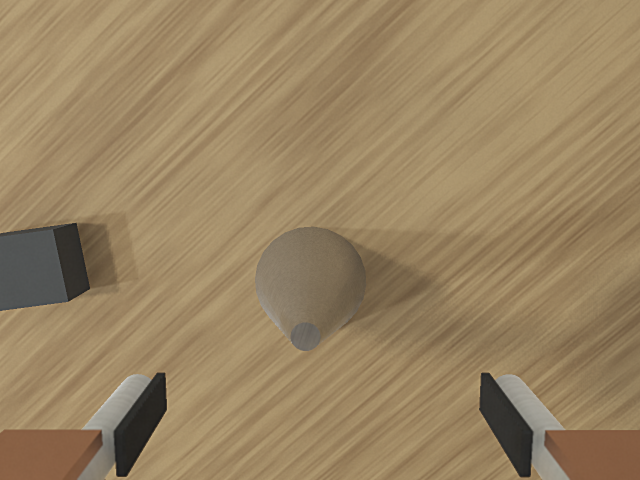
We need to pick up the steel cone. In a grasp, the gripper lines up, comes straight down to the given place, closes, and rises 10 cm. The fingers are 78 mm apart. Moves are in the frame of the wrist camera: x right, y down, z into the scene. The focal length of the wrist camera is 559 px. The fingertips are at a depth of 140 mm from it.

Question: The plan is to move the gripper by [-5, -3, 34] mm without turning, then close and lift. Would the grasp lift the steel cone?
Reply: No
